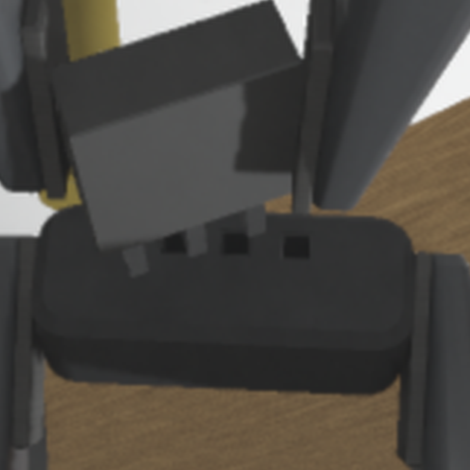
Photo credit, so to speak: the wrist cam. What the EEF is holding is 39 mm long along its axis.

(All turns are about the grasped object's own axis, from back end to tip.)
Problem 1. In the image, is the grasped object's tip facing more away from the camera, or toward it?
Away
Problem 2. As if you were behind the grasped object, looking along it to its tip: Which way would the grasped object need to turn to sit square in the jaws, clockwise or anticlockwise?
Clockwise
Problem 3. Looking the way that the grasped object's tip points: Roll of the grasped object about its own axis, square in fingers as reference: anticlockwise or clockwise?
Anticlockwise
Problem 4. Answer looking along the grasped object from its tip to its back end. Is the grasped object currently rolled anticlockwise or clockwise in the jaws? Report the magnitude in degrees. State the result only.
Clockwise, 23°
